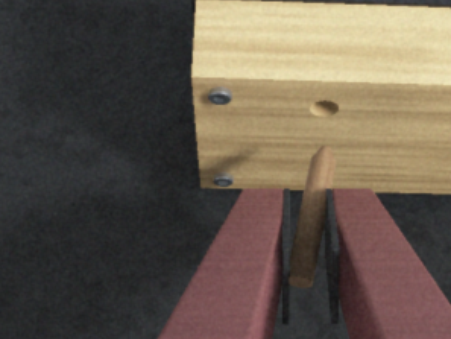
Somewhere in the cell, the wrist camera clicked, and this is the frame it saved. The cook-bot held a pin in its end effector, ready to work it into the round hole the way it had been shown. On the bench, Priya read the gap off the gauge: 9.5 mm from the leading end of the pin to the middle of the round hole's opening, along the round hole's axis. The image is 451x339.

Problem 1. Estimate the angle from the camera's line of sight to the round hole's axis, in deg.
57
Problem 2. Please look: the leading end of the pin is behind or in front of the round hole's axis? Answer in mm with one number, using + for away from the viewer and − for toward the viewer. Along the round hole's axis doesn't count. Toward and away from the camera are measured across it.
0.3
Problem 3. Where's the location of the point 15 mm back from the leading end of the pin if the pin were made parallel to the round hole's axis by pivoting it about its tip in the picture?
(327,214)
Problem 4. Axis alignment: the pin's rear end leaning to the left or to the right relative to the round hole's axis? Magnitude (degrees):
11° left
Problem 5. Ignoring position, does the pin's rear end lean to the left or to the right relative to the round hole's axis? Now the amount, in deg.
11° left
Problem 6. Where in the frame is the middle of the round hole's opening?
(324,108)
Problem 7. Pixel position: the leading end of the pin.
(326,148)
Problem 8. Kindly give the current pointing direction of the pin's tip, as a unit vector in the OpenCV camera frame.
[0.18, -0.88, 0.45]
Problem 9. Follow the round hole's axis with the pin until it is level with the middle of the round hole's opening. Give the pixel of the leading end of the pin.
(325,109)
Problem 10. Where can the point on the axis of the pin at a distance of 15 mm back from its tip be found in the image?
(312,213)
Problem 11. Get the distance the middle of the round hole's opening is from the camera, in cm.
19.4 cm
